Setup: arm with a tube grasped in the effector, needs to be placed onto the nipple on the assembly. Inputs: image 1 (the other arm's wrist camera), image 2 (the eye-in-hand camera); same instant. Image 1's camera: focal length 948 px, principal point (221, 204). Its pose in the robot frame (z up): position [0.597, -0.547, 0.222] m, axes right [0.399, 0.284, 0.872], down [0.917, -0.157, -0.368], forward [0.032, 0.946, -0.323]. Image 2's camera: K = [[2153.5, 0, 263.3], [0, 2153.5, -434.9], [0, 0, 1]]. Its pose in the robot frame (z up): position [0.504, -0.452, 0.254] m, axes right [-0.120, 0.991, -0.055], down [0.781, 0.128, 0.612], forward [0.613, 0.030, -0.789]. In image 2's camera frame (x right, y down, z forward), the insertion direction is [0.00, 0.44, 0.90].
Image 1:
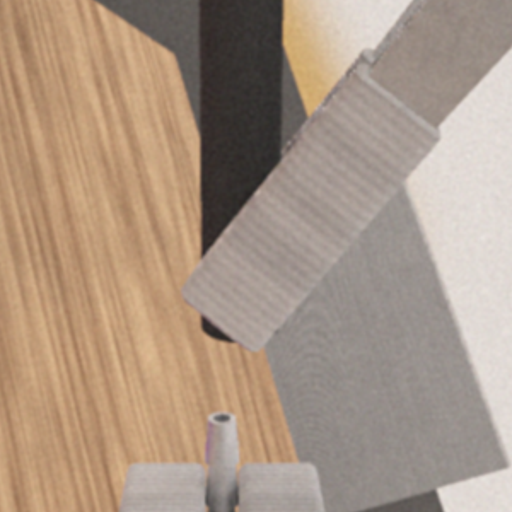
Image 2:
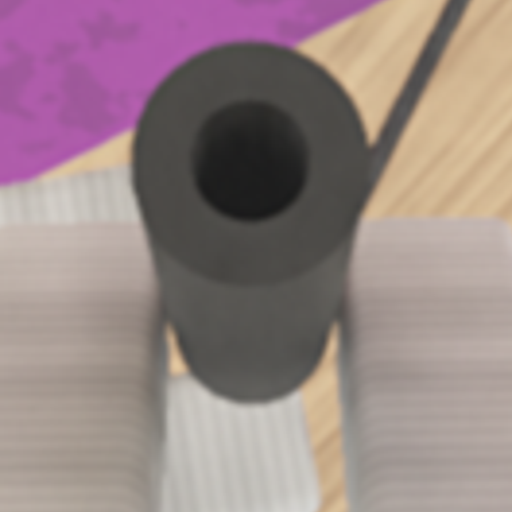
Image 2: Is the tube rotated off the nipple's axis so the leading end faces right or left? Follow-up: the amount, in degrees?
0 degrees
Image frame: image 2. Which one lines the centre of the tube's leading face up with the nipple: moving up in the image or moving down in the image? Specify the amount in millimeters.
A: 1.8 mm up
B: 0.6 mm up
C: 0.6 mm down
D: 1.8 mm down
A
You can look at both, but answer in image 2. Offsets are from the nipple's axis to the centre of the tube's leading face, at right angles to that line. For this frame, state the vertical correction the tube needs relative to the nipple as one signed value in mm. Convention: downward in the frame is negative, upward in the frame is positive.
+1.8 mm
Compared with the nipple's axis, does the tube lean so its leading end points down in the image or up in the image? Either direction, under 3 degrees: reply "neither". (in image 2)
neither
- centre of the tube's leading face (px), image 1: (239, 329)
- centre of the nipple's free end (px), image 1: (221, 418)
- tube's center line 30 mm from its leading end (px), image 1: (241, 74)
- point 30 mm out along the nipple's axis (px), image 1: (222, 172)
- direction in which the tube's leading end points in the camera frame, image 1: [0.00, 0.97, 0.25]
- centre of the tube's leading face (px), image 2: (252, 321)
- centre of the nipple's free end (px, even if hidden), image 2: (222, 312)
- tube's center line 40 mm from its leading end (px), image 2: (250, 195)
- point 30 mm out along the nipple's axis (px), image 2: (214, 233)
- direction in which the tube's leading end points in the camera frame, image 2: [0.00, 0.44, 0.90]
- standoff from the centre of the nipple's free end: 10.7 mm
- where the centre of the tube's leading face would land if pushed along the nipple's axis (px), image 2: (252, 343)
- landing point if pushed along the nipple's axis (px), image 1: (239, 412)
